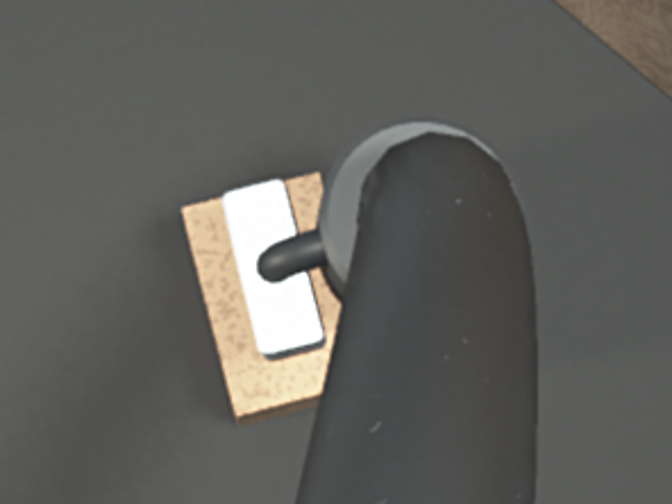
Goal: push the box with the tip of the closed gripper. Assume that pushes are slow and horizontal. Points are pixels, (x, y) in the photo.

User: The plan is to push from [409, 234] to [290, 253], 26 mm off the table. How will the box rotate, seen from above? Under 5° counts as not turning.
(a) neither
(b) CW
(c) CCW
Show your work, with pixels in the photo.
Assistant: In the photo, it goes mostly left.
The center of mass is at [276, 305].
The push's line passes above the center of mass.
Pushing left, above the center of mass, turns it counterclockwise.
Answer: c
